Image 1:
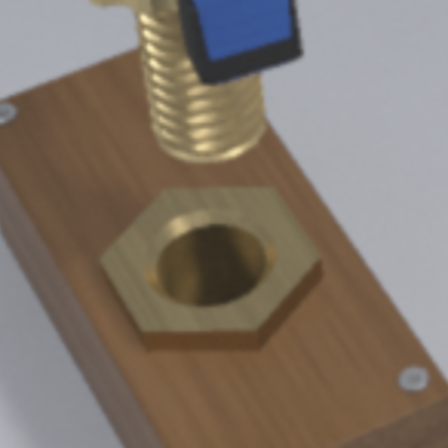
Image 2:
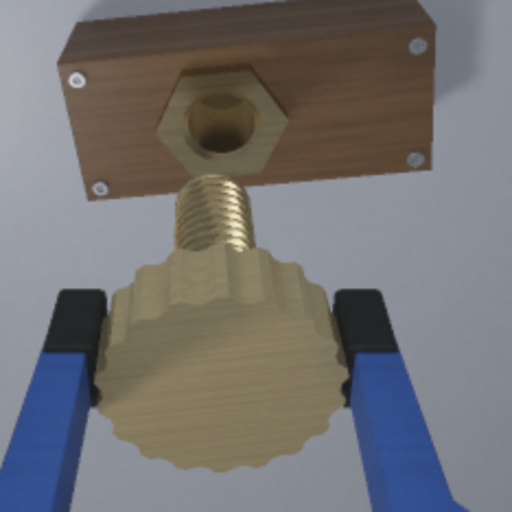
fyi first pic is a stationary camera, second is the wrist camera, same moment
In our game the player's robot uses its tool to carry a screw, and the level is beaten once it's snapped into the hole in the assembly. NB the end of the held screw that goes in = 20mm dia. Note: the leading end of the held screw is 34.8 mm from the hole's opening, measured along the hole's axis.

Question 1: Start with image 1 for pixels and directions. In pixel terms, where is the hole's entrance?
[209, 257]
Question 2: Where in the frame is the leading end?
[210, 126]
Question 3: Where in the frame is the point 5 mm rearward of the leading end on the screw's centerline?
[207, 105]
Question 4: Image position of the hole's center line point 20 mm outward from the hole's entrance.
[195, 182]
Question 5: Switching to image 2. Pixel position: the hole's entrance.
[221, 127]
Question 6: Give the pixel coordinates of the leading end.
[212, 203]
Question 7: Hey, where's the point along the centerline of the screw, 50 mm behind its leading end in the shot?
[219, 351]
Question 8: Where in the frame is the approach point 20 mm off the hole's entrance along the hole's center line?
[222, 161]
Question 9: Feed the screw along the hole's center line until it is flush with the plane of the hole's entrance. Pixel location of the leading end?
[213, 138]
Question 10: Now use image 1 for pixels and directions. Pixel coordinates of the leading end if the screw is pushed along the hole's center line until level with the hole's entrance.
[235, 260]
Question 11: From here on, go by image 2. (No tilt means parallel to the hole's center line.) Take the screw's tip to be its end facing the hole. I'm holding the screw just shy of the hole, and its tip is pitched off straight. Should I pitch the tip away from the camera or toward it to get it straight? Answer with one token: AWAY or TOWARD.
AWAY
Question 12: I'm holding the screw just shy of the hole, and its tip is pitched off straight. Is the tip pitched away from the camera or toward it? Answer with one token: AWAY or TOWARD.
TOWARD
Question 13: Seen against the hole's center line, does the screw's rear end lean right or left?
right
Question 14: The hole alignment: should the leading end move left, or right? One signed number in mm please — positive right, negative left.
2.6
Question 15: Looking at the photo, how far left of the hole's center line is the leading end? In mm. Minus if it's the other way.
2.6
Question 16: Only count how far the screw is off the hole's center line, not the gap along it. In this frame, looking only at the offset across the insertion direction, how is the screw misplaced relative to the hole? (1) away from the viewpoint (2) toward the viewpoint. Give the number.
1
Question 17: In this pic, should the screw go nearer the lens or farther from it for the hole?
Nearer
